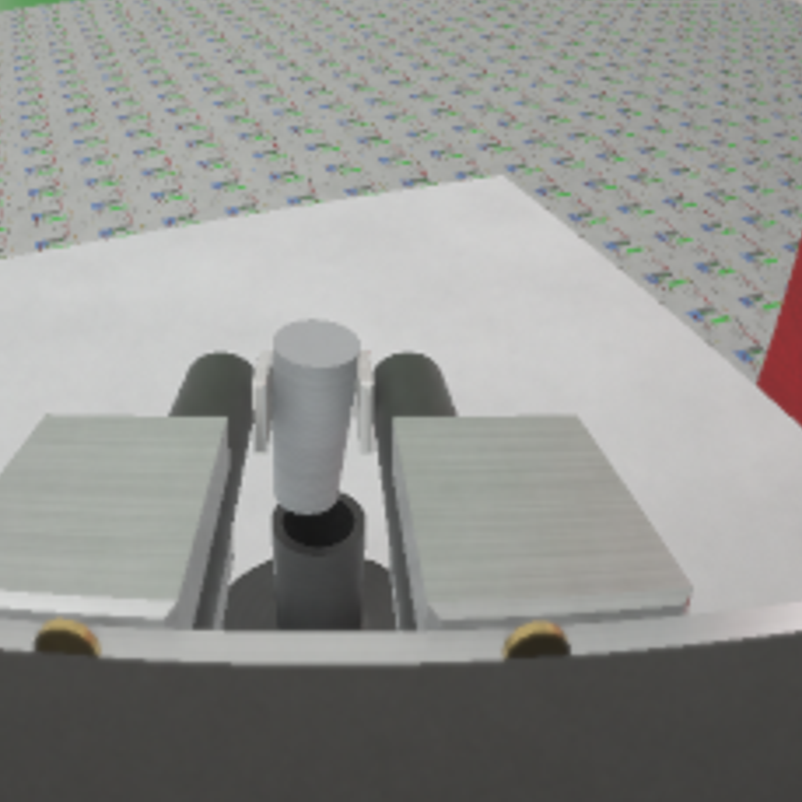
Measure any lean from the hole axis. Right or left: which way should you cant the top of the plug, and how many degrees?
Left, 4 degrees

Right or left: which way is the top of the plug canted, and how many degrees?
Right, 4 degrees

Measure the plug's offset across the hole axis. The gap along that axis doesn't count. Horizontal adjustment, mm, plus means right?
2 mm
